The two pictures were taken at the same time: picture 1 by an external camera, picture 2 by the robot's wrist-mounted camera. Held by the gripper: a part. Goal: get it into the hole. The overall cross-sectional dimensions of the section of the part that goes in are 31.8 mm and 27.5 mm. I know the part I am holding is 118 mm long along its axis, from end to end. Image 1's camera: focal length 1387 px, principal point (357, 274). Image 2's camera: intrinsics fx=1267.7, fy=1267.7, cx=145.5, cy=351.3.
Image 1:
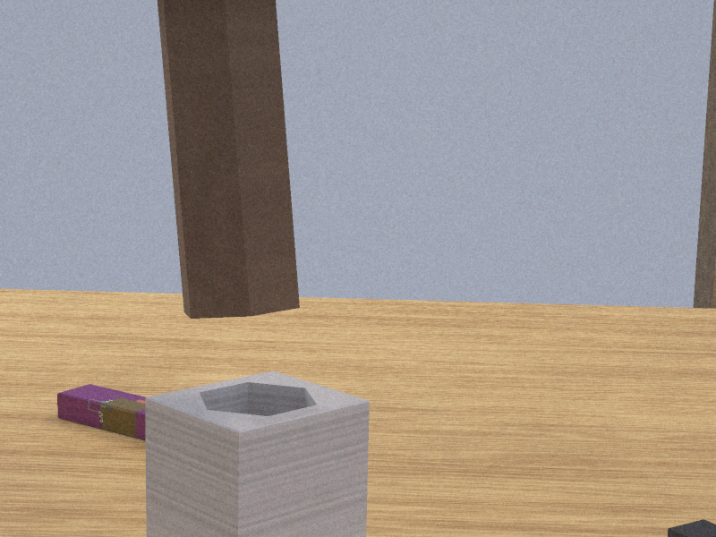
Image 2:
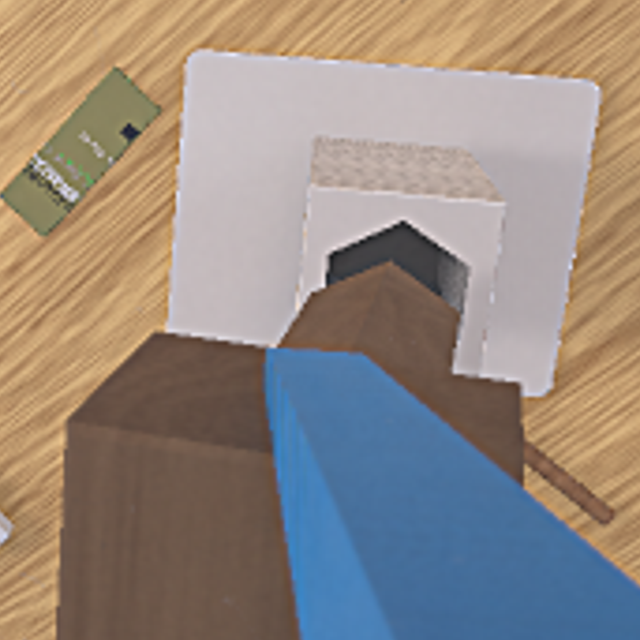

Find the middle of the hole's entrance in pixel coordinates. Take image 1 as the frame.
(257, 398)
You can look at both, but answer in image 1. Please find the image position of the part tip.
(241, 310)
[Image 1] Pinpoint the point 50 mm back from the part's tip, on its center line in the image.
(224, 113)
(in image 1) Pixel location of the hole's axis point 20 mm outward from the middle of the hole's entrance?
(258, 322)
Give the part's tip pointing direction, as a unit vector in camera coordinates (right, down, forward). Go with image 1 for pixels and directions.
[0.07, 0.99, 0.09]
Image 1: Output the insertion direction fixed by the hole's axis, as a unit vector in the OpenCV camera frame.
[-0.02, 0.98, 0.19]
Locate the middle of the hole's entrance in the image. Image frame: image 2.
(393, 299)
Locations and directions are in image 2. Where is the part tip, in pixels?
(379, 343)
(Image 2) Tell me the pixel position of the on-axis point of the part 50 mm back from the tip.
(346, 434)
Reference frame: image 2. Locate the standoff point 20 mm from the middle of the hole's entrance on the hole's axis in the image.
(399, 326)
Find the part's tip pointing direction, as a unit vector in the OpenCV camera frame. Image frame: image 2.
[0.27, -0.28, 0.92]
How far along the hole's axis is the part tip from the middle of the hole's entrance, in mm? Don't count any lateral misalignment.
23.1 mm
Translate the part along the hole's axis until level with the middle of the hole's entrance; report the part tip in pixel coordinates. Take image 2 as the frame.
(375, 311)
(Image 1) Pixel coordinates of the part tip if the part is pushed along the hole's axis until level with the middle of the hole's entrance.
(240, 397)
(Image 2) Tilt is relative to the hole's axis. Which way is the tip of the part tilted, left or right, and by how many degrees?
Right, 8 degrees
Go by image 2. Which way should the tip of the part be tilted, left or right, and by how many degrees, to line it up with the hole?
Left, 8 degrees
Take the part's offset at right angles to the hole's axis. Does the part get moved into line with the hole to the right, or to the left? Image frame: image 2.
right
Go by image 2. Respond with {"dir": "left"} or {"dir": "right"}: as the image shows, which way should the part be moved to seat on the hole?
{"dir": "right"}
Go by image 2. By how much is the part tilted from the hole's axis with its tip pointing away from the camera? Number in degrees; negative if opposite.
2
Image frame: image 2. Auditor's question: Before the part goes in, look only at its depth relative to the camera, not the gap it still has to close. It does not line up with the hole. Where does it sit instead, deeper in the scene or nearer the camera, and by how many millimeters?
Deeper in the scene, 1.9 mm
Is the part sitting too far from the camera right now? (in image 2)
Yes
